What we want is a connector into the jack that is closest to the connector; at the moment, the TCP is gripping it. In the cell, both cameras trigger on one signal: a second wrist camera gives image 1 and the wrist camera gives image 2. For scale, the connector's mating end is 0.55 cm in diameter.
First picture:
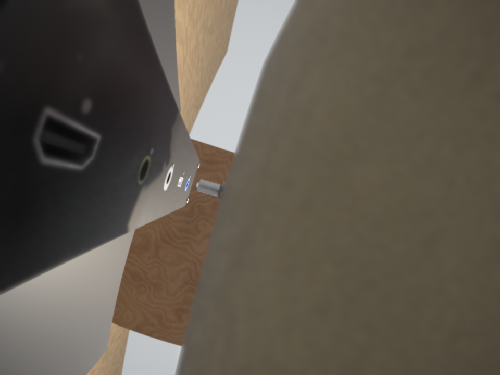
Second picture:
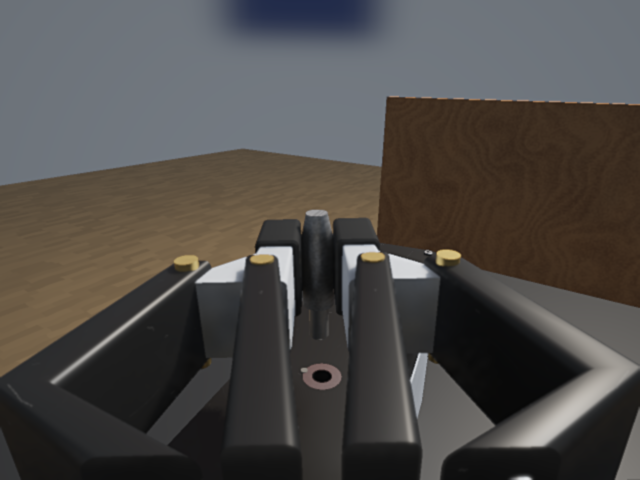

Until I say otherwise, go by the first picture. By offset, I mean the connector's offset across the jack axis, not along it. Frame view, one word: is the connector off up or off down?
up

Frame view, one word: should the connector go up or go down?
down

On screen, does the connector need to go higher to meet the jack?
No
